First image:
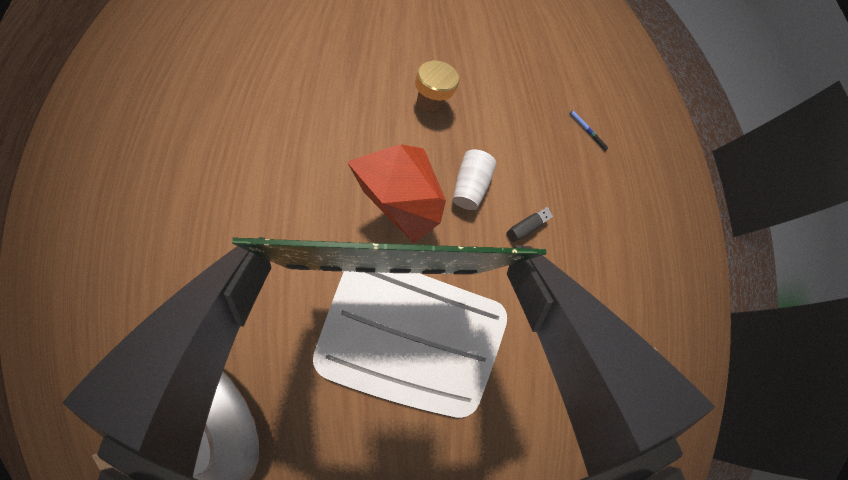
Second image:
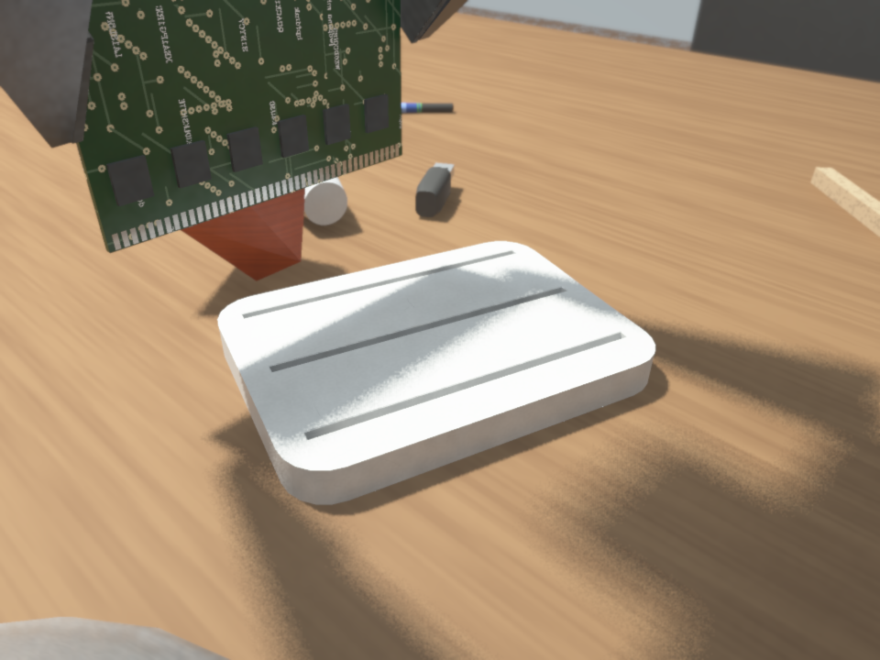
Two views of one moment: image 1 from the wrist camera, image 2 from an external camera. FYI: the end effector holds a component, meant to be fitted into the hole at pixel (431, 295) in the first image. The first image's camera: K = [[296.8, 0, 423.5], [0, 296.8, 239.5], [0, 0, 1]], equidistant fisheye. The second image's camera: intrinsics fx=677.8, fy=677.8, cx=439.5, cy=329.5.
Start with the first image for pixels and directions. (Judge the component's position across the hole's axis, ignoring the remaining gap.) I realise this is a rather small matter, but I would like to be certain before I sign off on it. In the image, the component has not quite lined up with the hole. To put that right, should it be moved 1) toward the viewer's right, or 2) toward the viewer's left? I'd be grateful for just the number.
1
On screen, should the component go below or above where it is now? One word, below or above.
below
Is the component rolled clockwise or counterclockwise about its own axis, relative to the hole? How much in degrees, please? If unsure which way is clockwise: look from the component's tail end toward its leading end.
Counterclockwise, 19°
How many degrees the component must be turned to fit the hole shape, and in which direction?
19° clockwise
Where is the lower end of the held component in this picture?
(383, 271)
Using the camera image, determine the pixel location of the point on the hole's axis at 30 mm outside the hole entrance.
(445, 293)
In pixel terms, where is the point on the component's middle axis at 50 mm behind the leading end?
(392, 253)
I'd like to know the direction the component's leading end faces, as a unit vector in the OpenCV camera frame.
[-0.19, 0.20, 0.96]
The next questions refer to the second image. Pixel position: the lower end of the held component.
(277, 196)
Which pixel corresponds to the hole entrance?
(390, 280)
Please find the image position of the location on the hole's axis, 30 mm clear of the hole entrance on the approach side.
(388, 186)
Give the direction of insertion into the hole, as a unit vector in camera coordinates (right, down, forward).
[-0.02, 0.83, 0.56]
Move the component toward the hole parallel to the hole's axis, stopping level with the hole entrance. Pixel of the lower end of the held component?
(290, 305)
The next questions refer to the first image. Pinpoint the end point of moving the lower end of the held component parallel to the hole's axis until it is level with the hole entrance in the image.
(380, 276)
